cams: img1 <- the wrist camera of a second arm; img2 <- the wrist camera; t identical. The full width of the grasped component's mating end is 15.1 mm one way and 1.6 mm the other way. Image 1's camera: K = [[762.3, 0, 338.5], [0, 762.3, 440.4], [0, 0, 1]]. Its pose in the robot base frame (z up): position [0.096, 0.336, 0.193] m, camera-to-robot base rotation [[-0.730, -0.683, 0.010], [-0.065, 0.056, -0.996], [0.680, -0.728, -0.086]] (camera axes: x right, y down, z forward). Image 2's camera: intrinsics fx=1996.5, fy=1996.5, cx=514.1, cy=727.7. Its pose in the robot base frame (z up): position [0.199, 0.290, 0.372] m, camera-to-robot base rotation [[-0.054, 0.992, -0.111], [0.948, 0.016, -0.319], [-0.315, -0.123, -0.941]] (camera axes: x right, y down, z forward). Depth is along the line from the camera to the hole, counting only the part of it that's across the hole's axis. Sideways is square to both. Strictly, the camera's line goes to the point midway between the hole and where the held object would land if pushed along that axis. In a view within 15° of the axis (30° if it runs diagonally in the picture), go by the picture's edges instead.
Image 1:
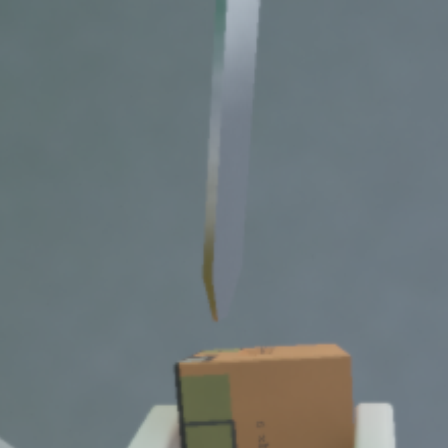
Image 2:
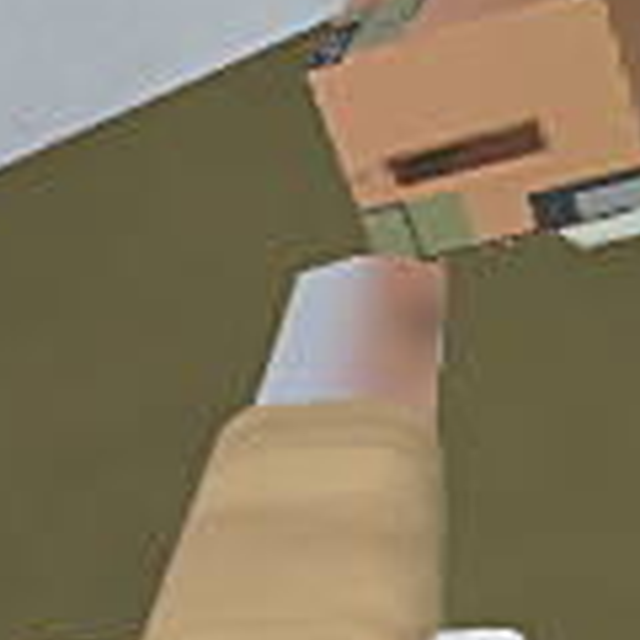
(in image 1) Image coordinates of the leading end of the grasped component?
(220, 318)

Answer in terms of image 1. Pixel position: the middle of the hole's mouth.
(256, 351)

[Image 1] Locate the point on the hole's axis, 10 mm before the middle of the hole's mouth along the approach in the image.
(252, 286)

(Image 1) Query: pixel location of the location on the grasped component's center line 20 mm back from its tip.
(227, 195)

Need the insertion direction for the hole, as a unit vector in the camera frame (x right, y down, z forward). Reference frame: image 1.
[0.05, 0.98, 0.17]

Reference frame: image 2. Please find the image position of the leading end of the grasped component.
(377, 259)

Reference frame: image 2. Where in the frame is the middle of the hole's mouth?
(465, 159)

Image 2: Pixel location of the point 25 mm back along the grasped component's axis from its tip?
(364, 322)

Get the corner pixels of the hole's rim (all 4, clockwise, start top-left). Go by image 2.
(387, 164), (535, 126), (545, 154), (397, 192)

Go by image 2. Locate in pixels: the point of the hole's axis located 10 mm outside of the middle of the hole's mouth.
(449, 198)

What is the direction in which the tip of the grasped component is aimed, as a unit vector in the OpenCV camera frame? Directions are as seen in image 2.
[-0.01, -0.45, 0.89]

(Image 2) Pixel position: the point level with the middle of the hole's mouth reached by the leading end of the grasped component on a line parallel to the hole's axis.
(386, 238)

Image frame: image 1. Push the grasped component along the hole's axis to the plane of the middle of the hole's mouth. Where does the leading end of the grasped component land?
(222, 349)

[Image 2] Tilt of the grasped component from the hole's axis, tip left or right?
Left

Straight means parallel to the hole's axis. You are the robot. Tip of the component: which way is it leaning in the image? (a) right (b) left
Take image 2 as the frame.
b

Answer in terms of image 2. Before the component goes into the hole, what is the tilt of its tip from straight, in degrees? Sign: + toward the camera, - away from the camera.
-14°

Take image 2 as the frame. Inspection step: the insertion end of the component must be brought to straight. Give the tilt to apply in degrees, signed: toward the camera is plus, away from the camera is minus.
14°

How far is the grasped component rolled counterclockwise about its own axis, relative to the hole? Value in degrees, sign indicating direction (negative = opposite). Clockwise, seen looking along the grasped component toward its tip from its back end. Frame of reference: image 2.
-14

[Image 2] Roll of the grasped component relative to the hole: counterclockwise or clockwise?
Clockwise

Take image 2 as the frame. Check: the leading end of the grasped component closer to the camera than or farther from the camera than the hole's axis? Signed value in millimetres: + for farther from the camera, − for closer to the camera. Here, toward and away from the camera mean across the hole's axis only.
+12

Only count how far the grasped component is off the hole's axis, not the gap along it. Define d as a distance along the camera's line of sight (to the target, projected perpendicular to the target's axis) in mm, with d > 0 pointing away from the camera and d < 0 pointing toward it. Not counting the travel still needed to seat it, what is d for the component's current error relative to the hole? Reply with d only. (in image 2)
12

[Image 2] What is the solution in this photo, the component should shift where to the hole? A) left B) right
B

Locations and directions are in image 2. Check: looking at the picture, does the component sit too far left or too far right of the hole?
Too far left

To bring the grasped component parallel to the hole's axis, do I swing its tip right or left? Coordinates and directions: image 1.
Right
